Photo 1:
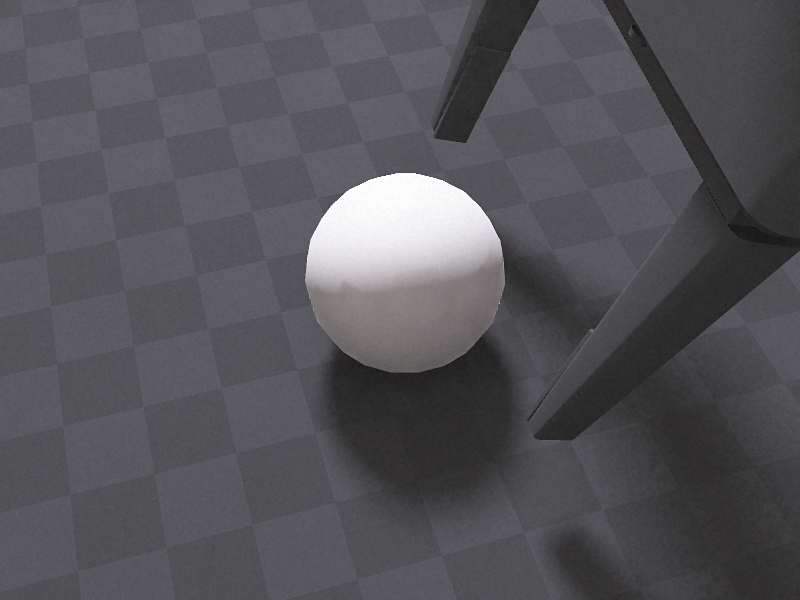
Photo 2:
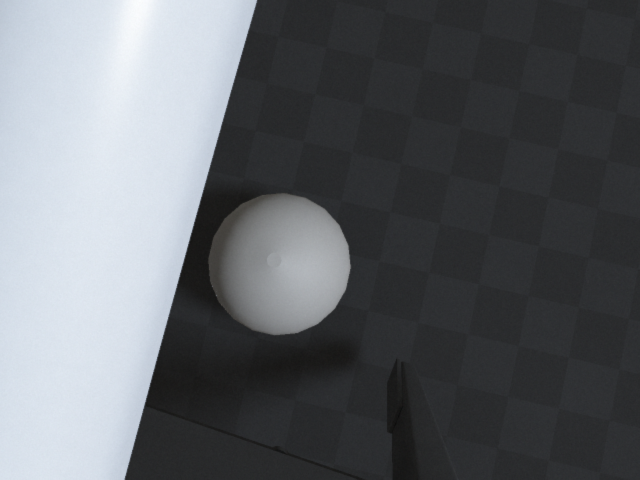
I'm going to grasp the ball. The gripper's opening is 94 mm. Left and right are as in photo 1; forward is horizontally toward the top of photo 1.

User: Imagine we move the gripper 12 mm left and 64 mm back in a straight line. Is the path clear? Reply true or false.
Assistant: false
